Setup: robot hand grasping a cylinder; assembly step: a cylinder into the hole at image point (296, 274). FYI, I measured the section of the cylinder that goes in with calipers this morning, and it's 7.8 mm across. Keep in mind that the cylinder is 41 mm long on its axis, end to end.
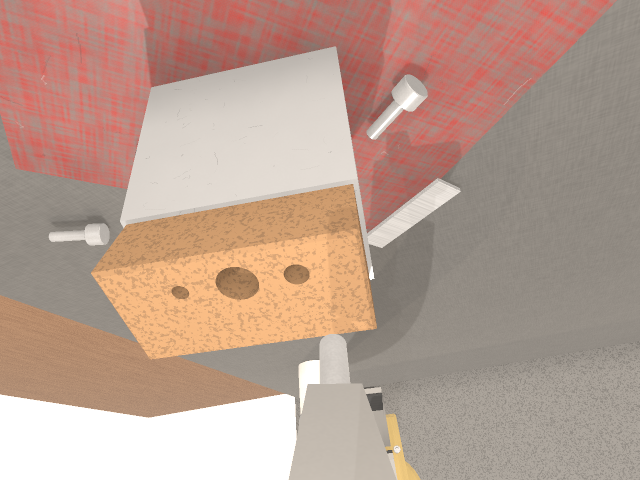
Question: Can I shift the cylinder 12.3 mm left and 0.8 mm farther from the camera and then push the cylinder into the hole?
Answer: Not yet. Swing the cylinder's back end 14° farther from the camera, pivoting on its leading end. Then make that move, and slide it straight in.
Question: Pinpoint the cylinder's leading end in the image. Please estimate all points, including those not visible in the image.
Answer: (332, 344)
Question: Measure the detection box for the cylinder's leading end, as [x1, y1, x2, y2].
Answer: [321, 334, 344, 353]
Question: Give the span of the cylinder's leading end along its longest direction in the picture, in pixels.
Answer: 23 px
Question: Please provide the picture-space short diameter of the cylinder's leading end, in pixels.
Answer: 19 px
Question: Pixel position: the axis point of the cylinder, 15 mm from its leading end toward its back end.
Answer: (334, 378)
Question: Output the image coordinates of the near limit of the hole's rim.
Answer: (296, 264)
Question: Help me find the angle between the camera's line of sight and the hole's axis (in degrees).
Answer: 40°
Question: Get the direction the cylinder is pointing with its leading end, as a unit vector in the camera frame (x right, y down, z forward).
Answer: [0.00, -0.36, 0.93]
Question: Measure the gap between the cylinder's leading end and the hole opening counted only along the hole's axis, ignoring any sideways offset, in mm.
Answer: 31.8 mm
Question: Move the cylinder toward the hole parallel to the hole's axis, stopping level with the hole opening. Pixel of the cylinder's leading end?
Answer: (331, 273)
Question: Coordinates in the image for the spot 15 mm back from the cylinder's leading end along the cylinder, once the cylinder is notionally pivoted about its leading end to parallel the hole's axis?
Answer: (334, 389)
